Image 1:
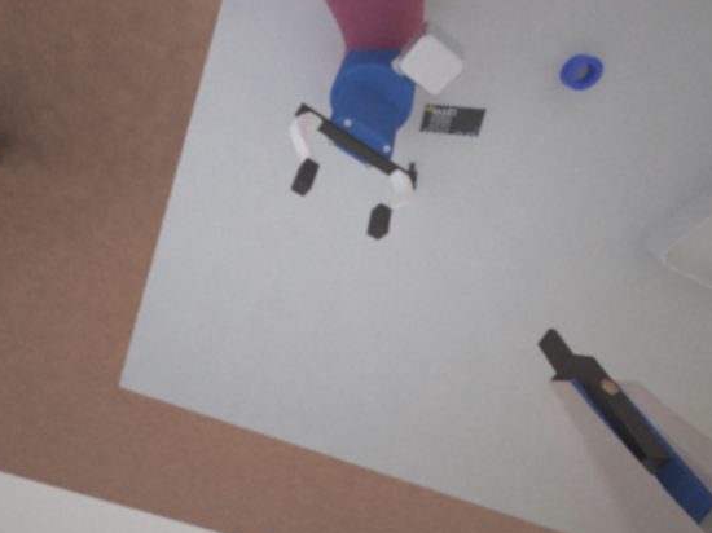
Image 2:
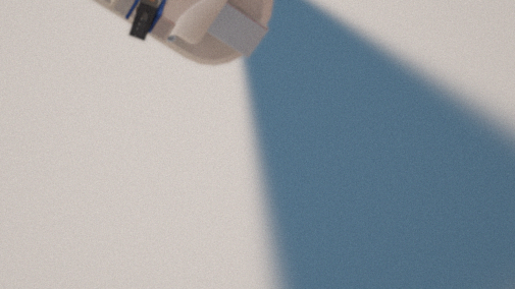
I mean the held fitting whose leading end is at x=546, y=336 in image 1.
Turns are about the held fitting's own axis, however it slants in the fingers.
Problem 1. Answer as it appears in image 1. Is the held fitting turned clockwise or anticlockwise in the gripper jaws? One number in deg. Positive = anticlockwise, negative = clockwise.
-11
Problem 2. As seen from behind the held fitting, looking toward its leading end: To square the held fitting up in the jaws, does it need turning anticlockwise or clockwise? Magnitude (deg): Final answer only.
11° anticlockwise
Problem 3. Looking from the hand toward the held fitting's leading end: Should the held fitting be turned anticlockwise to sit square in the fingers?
Yes
